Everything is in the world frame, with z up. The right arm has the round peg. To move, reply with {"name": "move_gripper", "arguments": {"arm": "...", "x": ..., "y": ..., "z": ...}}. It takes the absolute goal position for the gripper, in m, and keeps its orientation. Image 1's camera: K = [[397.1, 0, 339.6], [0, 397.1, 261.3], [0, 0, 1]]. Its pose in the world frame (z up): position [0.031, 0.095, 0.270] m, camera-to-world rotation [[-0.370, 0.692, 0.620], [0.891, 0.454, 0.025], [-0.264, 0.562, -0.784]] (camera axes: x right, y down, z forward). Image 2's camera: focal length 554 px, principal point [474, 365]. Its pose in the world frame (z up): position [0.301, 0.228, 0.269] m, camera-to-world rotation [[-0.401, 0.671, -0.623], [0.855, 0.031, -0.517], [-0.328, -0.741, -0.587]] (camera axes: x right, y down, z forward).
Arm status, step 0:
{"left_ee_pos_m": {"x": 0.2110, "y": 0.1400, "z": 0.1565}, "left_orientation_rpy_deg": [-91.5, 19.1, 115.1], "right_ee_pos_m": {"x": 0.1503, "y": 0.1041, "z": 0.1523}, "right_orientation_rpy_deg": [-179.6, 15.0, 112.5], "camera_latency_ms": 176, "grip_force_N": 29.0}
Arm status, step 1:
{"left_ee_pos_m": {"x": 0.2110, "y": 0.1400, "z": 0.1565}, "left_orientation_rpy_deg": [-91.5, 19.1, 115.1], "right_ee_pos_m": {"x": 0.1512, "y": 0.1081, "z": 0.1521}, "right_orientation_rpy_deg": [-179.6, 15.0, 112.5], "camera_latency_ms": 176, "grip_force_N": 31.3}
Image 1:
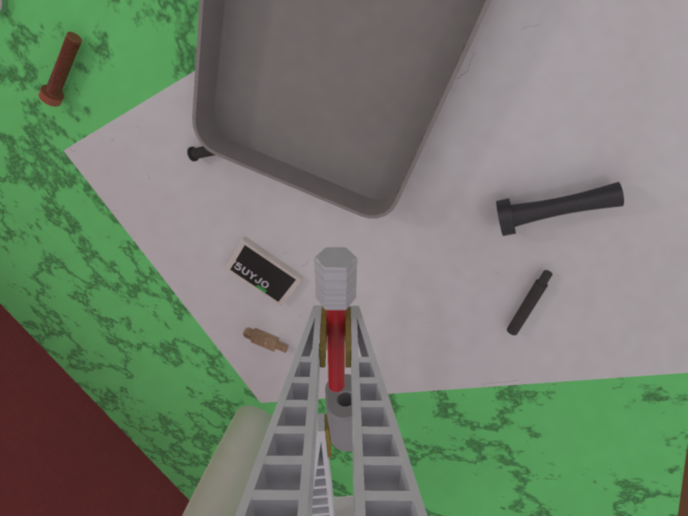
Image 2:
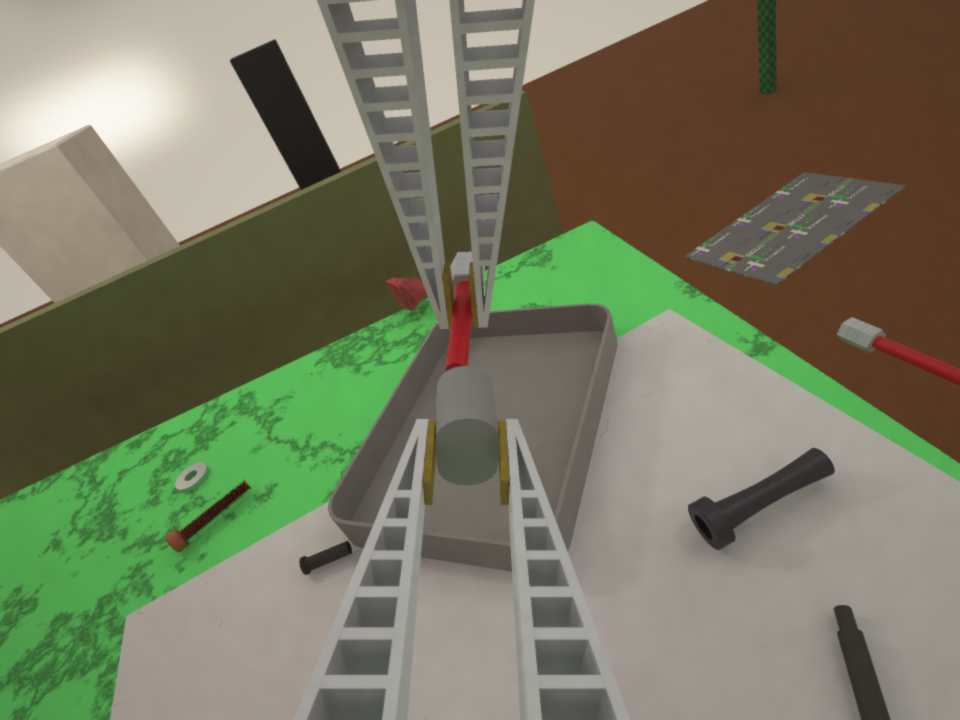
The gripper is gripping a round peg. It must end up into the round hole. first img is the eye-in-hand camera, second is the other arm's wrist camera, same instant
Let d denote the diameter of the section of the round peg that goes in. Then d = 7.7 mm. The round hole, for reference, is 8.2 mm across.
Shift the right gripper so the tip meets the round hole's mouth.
{"name": "move_gripper", "arguments": {"arm": "right", "x": 0.1591, "y": 0.1160, "z": 0.1509}}
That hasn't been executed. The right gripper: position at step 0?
{"x": 0.1503, "y": 0.1041, "z": 0.1523}
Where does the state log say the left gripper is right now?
{"x": 0.2110, "y": 0.1400, "z": 0.1565}
